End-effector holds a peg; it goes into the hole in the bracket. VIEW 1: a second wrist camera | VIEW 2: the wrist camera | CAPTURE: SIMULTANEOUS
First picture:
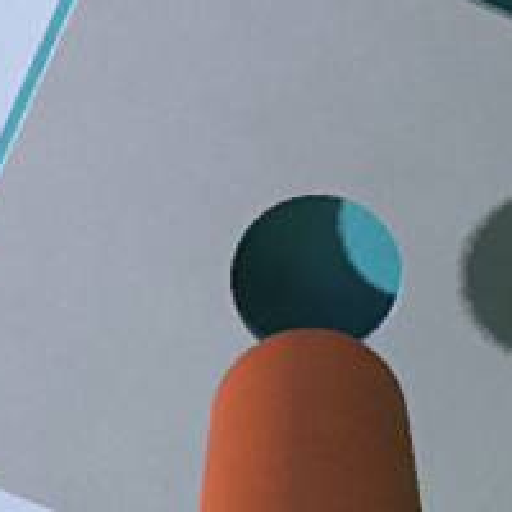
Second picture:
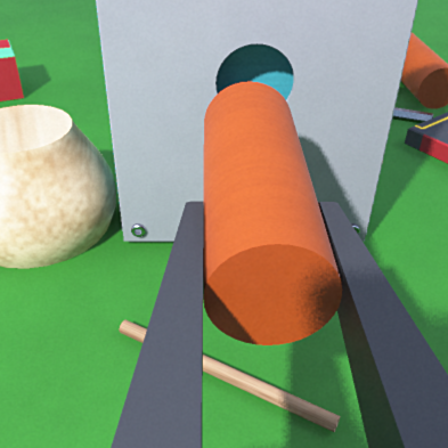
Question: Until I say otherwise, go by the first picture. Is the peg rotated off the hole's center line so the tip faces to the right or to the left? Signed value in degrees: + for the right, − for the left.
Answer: 0
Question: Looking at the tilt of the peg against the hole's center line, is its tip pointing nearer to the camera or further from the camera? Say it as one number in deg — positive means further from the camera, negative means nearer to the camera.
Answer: 0
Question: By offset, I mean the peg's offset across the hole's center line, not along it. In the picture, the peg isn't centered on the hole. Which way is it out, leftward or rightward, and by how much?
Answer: Leftward, 1.3 mm
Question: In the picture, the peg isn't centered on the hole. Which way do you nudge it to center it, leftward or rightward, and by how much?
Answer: Rightward, 1.3 mm
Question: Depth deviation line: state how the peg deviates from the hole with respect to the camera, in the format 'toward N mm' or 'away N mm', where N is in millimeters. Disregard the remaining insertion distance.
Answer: away 3.3 mm
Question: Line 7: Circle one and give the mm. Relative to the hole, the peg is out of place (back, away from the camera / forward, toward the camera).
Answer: Back, away from the camera, 3.3 mm
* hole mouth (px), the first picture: [316, 278]
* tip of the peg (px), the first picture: [309, 424]
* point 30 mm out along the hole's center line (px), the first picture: [321, 421]
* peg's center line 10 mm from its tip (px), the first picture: [309, 486]
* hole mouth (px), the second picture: [255, 83]
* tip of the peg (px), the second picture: [247, 124]
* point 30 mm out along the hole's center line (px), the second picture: [263, 131]
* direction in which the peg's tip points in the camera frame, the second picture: [-0.01, -0.60, 0.80]
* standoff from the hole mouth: 25.4 mm
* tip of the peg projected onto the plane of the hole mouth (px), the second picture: [242, 84]
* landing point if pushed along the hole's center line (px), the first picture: [307, 303]
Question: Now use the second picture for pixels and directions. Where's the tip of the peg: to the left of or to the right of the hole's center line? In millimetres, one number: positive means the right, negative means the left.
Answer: -3.5
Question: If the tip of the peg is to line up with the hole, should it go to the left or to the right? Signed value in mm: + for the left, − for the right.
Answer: -3.5
